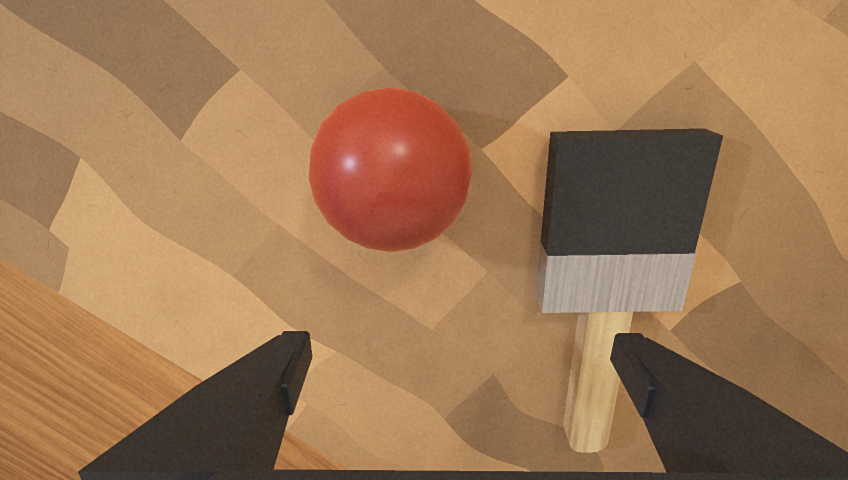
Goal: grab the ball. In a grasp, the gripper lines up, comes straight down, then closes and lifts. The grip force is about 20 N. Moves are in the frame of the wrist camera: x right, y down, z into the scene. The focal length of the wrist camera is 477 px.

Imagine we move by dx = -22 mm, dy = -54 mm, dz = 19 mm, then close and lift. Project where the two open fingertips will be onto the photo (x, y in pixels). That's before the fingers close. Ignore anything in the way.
(256, 163) and (520, 164)

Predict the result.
It's held firmly, and lifts cleanly.

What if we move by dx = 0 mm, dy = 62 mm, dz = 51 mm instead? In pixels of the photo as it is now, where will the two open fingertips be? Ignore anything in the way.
(342, 476) and (560, 478)

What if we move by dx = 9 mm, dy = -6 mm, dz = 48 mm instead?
(363, 301) and (584, 302)
